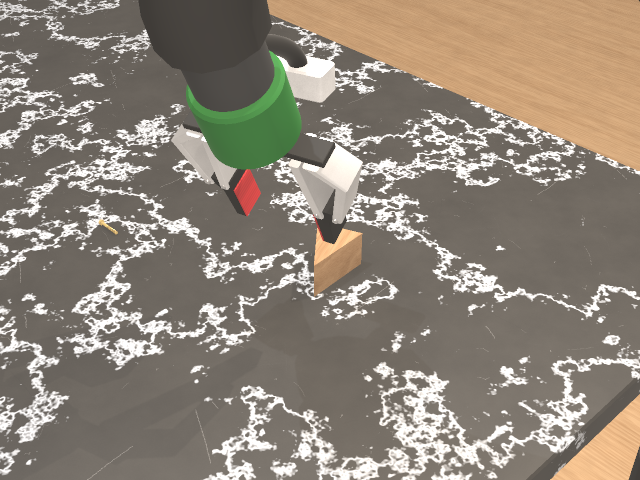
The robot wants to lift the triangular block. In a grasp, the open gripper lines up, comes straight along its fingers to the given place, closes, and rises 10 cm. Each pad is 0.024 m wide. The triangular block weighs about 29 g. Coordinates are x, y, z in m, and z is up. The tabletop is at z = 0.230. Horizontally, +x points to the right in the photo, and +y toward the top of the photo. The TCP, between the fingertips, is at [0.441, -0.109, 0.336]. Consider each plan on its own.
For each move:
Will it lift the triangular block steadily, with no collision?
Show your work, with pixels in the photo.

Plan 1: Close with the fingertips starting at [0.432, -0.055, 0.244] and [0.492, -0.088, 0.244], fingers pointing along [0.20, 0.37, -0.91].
Open fingertips: [283, 266] and [351, 289]
Their height above the table: 0.014 m
Way in: clear.
The fingers overlap it by 0.024 m from their tips.
Width at the pads: 0.014 m
Once gripped, the pads press on it about 20° from head-on.
Weight: about 29 g
Center of mass: [331, 255]
The pads can hold that.
Answer: Yes

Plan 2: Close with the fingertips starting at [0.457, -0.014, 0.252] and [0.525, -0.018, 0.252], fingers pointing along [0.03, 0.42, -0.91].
Open fingertips: [311, 232] and [384, 235]
Their height above the table: 0.022 m
Way in: clear.
The fingers overlap it by 0.020 m from their tips.
They meet a corner or a slope.
That's too steep for friction to hold.
Answer: No

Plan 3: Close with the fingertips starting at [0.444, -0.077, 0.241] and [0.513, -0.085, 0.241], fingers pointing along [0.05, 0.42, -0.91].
Open fingertips: [296, 284] and [373, 290]
Their height above the table: 0.011 m
Way in: clear.
The fingers overlap it by 0.024 m from their tips.
Width at the pads: 0.009 m
Once gripped, the pads press on it about 20° from head-on.
Weight: about 29 g
Center of mass: [331, 255]
The pads can hold that.
Answer: Yes

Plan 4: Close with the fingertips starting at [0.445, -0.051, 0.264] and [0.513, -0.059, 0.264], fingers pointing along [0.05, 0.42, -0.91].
Open fingertips: [297, 245] and [373, 251]
Their height above the table: 0.034 m
Way in: clear.
The fingers overlap it by 0.007 m from their tips.
They meet a corner or a slope.
That's too steep for friction to hold.
Answer: No

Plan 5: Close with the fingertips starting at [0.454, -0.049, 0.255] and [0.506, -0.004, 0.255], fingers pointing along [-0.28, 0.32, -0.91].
Open fingertips: [308, 252] and [363, 223]
Their height above the table: 0.025 m
Way in: a finger hits the triangular block at [314, 255].
Answer: No

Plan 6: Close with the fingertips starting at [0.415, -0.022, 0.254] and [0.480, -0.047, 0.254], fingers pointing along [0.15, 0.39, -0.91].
Open fingertips: [266, 235] and [336, 251]
Their height above the table: 0.024 m
Way in: a finger hits the triangular block at [331, 253].
Answer: No
